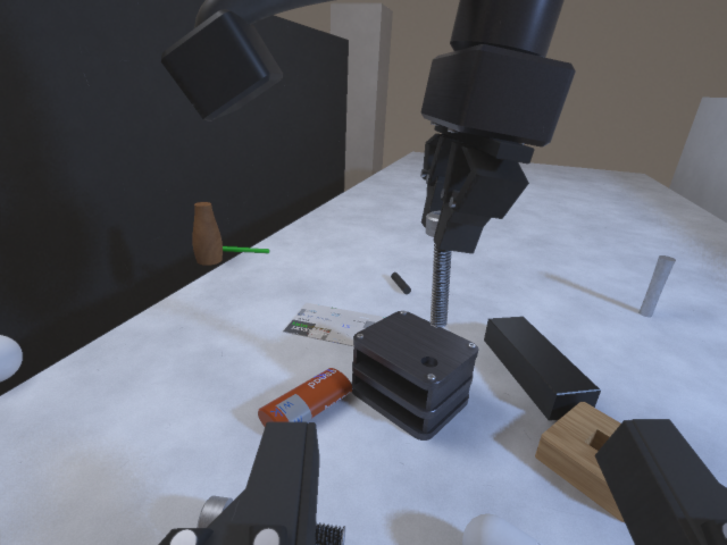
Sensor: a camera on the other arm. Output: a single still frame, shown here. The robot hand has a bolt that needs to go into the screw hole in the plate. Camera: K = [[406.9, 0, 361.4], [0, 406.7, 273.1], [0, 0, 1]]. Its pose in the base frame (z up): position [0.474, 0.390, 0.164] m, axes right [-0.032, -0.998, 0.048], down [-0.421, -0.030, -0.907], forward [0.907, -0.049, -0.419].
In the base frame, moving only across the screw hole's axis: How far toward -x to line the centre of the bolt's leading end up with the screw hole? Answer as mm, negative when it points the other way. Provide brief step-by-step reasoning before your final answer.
Move to the right ≈ -2.0 mm, along [-0.27, -0.96, 0.00]
Move further from the camera ≈ -0.8 mm, along [0.96, -0.27, 0.00]
x: -2.0 × -0.27 + -0.8 × 0.96 = -0.2 mm
Final answer: 0.2
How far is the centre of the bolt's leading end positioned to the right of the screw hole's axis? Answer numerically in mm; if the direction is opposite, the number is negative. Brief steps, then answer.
Tip at [438, 323], screw hole at [429, 361]
Gap along the axis ≈ 27.1 mm
Pushed straight in, it lands at [432, 361]
Its miss has a component of 3.4 px to the right
Scale that way ≈ 1.67 px/mm
Offset = 3.4 / 1.67 = 2.0 mm
Final answer: 2.0
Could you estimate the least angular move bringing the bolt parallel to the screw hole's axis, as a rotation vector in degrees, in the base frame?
[4, -1, 0]
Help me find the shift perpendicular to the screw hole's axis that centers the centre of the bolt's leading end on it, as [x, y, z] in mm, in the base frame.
[-0.2, 2.1, 0.0]
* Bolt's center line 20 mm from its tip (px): [440, 293]
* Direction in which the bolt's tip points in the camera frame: [0.03, 0.91, 0.41]
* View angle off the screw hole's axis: 54°
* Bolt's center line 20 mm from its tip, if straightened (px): [442, 293]
